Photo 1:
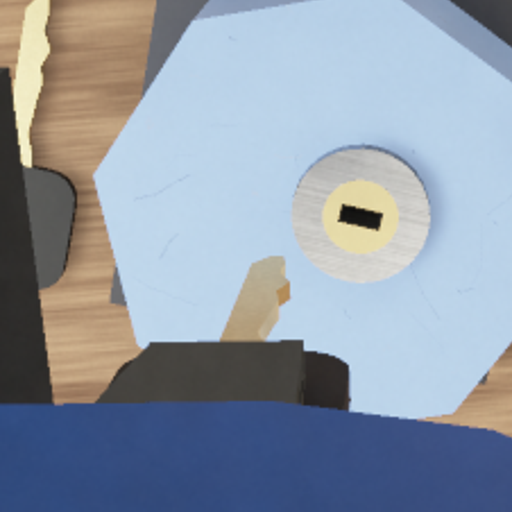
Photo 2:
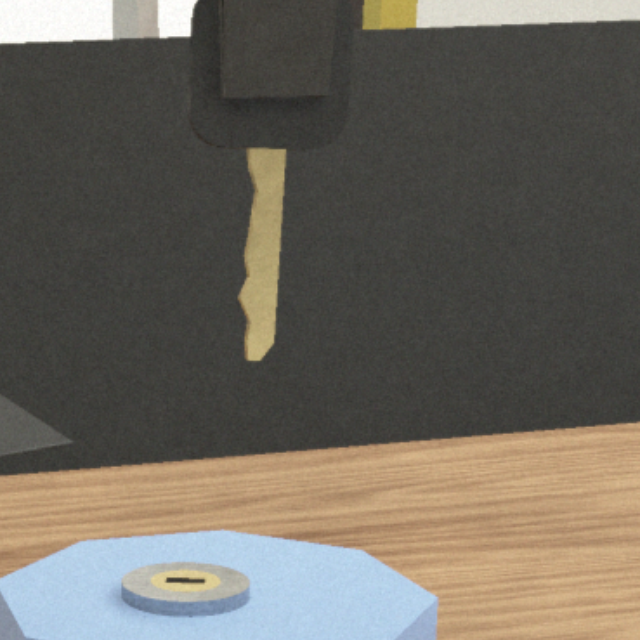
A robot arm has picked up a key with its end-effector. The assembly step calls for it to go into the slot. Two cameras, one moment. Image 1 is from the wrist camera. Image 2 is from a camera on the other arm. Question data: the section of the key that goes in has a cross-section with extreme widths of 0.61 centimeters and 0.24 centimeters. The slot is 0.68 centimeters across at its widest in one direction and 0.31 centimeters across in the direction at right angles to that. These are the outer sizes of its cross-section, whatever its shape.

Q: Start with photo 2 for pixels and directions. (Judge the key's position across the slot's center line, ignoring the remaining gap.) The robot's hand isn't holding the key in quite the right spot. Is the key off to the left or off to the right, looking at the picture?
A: It's off to the right.
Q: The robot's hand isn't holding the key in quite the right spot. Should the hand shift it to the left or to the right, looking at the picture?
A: It should shift it to the left.
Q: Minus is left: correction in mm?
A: -10.7 mm
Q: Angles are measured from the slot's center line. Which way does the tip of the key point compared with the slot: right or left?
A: Left
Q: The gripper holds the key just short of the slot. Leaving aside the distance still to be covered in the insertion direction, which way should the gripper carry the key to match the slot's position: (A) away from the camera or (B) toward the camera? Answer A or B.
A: A
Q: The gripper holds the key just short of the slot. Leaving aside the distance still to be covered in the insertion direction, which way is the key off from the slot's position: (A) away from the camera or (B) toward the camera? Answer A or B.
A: B
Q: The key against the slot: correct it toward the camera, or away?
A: away
